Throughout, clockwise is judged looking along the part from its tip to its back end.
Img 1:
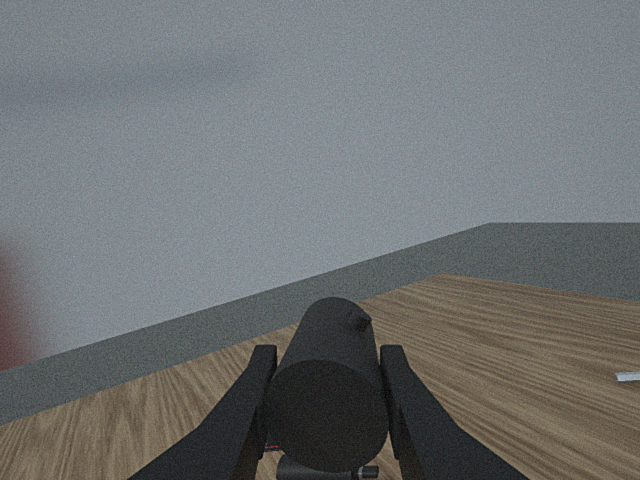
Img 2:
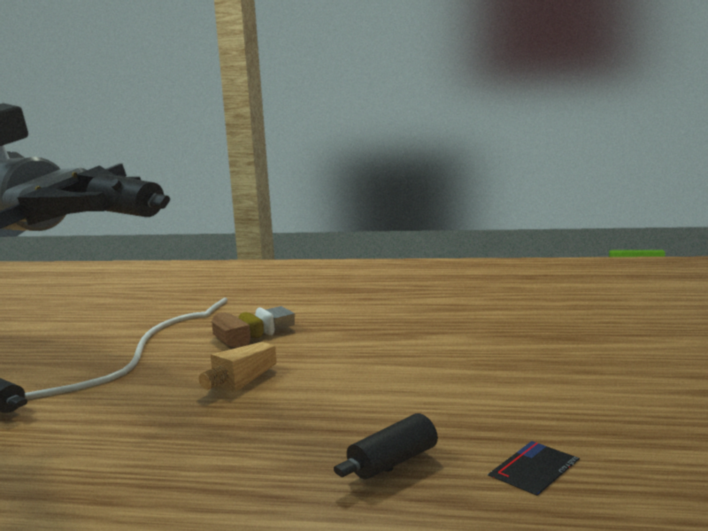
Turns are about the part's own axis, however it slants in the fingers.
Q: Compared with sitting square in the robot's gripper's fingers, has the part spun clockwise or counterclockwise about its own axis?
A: counterclockwise
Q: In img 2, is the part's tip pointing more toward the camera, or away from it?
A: toward
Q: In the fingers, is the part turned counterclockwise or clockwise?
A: counterclockwise
